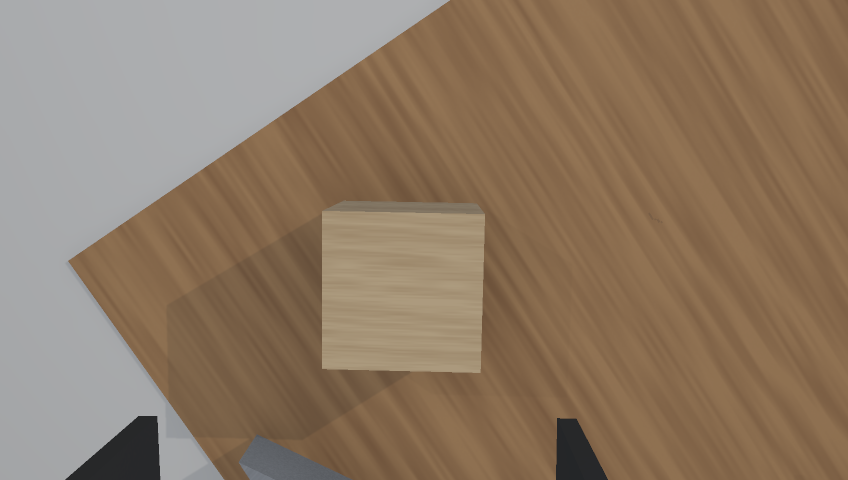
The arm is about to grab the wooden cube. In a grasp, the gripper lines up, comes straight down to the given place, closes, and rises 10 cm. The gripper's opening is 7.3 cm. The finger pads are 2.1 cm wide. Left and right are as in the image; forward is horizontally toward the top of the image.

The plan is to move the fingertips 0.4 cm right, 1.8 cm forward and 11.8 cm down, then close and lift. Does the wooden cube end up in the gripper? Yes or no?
Yes
